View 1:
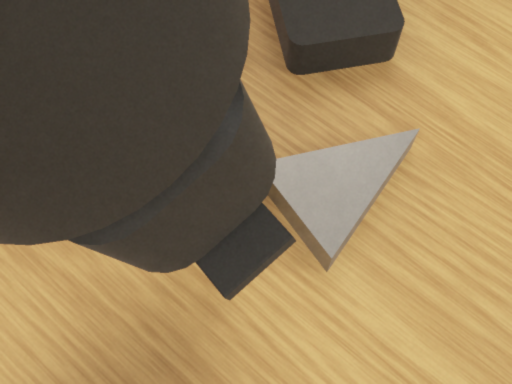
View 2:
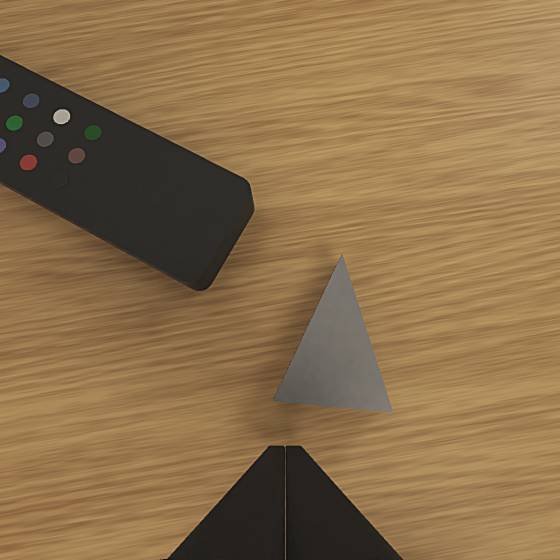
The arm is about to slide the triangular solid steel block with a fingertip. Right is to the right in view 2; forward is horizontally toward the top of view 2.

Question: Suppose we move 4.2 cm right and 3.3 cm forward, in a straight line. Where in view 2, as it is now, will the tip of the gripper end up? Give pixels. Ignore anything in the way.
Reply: (388, 361)

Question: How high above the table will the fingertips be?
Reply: 0.6 cm

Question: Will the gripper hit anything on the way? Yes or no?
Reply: Yes
